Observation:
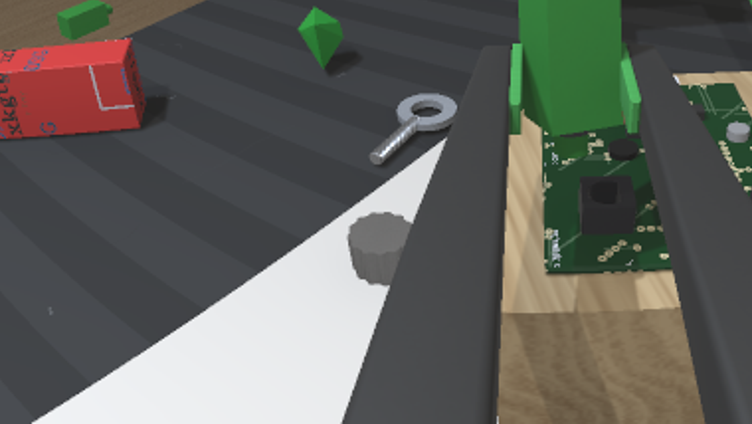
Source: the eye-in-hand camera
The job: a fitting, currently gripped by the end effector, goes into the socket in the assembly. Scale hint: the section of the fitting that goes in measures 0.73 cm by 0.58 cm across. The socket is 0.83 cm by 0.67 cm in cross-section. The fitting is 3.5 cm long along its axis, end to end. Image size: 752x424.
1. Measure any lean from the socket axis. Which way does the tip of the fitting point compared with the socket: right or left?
Right
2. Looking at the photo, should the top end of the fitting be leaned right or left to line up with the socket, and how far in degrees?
Right, 4°
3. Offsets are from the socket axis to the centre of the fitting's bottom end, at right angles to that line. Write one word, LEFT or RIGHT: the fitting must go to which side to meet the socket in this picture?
RIGHT
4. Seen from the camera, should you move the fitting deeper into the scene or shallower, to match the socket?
Deeper
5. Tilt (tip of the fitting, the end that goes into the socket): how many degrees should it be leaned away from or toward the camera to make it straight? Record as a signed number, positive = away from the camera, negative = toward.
15°
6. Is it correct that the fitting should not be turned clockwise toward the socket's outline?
No
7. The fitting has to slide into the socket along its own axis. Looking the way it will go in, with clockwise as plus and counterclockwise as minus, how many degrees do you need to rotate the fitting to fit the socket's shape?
+20°
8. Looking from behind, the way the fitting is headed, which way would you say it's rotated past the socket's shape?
Counterclockwise.
